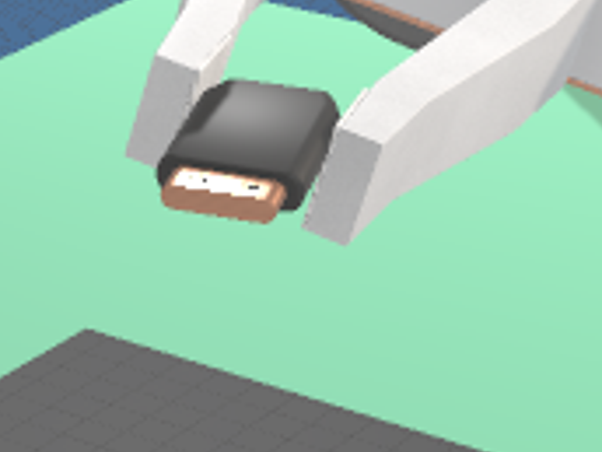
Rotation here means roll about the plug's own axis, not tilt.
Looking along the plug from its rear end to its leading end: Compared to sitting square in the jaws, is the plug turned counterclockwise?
no
